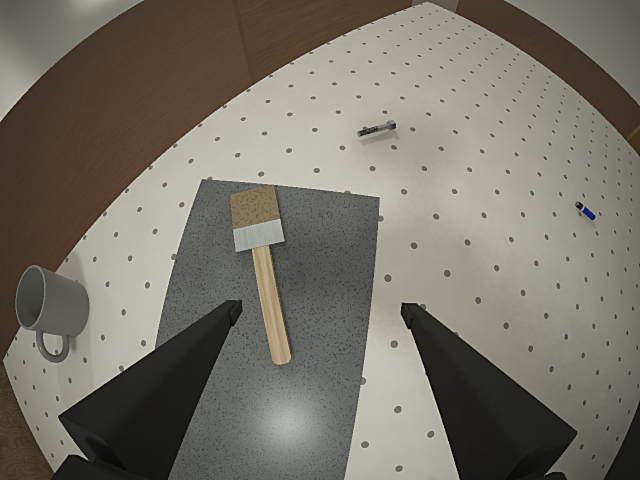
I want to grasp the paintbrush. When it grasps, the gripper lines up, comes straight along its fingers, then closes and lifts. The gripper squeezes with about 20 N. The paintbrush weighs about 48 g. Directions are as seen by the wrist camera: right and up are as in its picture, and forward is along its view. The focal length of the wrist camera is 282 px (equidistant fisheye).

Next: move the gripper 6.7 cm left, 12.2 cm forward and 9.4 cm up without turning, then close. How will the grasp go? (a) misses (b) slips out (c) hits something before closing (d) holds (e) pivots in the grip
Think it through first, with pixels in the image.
Open fingertips: (212, 184) and (296, 182)
Their height above the table: 4.9 cm
Way in: clear.
Between the pads: nothing. They close 5.8 cm to the side of it.
Answer: a

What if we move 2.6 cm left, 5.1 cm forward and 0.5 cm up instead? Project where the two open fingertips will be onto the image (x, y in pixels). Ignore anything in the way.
(226, 282) and (345, 286)

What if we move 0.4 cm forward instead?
(244, 303) and (399, 306)

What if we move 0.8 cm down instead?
(243, 319) and (400, 322)

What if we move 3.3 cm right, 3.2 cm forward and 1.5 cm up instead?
(303, 273) and (433, 273)

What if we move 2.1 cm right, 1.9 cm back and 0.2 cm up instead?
(274, 312) and (450, 310)

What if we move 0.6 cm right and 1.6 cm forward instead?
(259, 299) and (403, 301)

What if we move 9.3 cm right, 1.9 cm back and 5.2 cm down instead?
(410, 402) and (533, 379)

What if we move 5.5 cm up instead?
(241, 206) and (402, 207)
